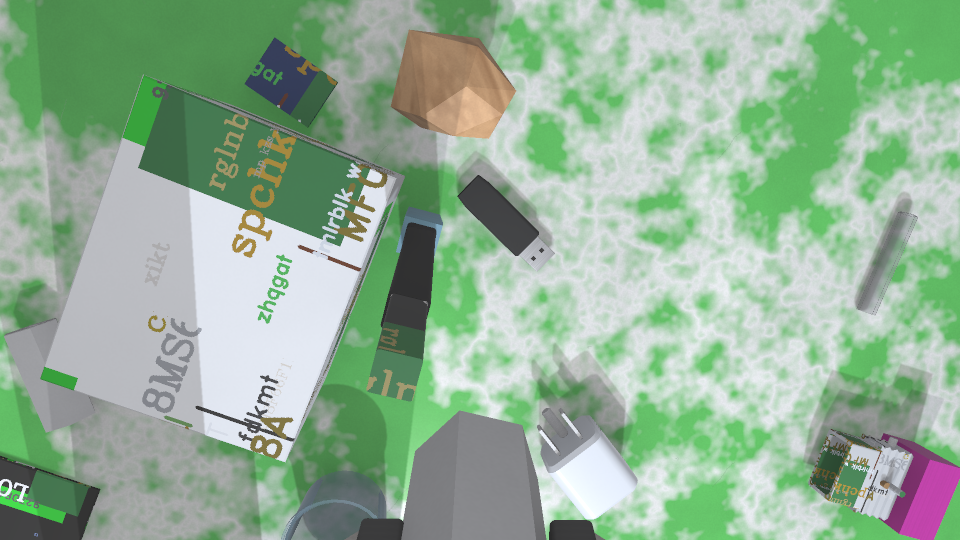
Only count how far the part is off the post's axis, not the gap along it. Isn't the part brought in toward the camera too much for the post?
No
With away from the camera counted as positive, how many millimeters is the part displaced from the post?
8.6 mm
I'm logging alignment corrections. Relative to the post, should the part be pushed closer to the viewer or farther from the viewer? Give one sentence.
It should be pushed closer to the viewer.
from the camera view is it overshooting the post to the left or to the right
to the right
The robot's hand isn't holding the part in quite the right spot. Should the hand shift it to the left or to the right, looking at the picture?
It should shift it to the left.
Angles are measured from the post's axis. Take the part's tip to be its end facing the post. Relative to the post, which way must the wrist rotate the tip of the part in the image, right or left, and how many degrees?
Left, 3 degrees
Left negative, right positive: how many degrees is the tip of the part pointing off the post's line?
3°
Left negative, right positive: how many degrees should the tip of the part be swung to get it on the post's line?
-3°
